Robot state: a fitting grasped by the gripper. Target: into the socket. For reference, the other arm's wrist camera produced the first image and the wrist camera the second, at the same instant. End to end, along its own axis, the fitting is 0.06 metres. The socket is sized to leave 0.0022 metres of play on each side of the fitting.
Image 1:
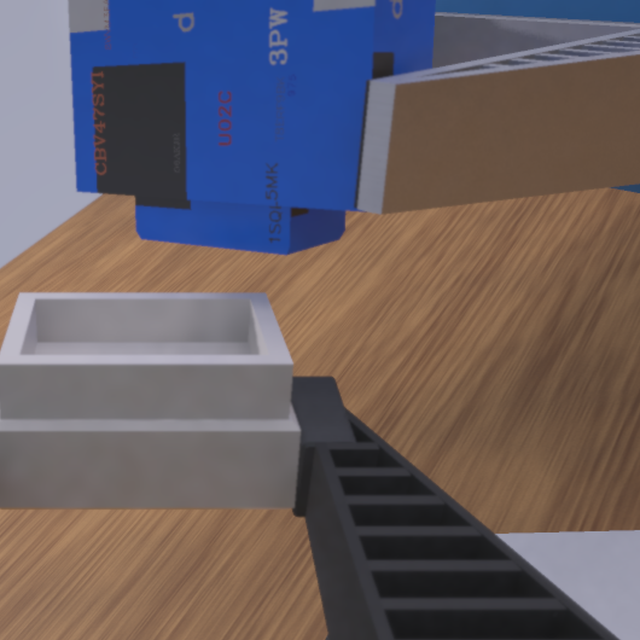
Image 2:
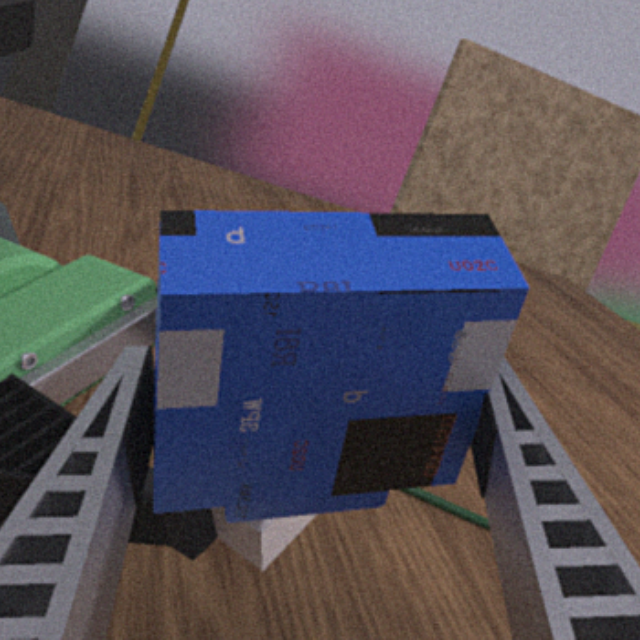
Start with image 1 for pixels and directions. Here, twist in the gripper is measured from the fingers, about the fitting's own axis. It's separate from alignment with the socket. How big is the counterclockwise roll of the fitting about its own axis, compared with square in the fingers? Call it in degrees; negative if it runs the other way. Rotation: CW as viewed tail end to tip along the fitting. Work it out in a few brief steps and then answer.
Across its tip, its midline runs from (170, 232) to (314, 247)
Square in the fingers, that would run from (180, 231) to (305, 249)
So it's rolled about 10° counterclockwise
Answer: +10

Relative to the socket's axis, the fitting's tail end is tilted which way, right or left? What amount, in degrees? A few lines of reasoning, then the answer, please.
Tip at (238, 239)
30 mm back along its center line: (238, 60)
If it were straight, that would be at (246, 61)
The difference has a component of 7.2 px left
At about 6.13 px/mm, that's 7.2 / 6.13 = 1.2 mm
Its tail end leans asin(1.2 / 30) = 2° that way, so its tip points right
Answer: 2 deg left

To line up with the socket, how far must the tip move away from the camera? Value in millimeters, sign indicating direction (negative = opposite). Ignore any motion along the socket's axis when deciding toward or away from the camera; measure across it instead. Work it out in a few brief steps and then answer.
Image 1: tip at (238, 239), socket at (143, 324)
Image 2: tip at (300, 477), socket at (276, 406)
Let g be the gap along the axis, d the offset away from image 1's camera, and s the offset to the right in image 1
s ≈ 15.1 mm
In image 1 it looks 15.0 mm out along the axis: 0.92 g + 0.39 d - 0.02 s = 15.0
In image 2 it looks -14.4 mm out along the axis: 0.7 g - 0.53 d - 0.48 s = -14.4
Solving: g = 7.0 mm, d = 22.7 mm
Answer: -22.7

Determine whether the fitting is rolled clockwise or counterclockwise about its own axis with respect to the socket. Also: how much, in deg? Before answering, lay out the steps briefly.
Across its tip, its midline runs from (170, 232) to (314, 247)
Matched to the socket, that would run from (152, 241) to (323, 237)
So it's rolled about 41° clockwise
Answer: 41 deg clockwise

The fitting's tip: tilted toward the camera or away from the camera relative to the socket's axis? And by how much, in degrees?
8 deg toward

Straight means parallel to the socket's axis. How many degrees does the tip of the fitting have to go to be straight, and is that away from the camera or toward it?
8°, away from the camera
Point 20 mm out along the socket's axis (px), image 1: (144, 199)
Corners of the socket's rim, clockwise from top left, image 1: (35, 298), (250, 298), (269, 355), (19, 355)
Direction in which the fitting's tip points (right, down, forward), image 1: [0.03, 0.97, 0.26]
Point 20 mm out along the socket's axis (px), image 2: (275, 342)
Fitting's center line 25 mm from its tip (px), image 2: (316, 395)
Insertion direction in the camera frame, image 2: [-0.06, 0.86, 0.51]
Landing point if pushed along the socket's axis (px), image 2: (300, 500)
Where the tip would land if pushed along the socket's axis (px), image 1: (236, 277)

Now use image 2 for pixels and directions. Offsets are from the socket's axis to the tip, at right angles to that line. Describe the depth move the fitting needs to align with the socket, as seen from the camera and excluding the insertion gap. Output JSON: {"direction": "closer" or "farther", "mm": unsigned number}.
{"direction": "farther", "mm": 27.1}

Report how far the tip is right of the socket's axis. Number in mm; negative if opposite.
+4.9

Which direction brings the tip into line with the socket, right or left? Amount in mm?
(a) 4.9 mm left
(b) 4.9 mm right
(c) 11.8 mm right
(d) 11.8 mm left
a
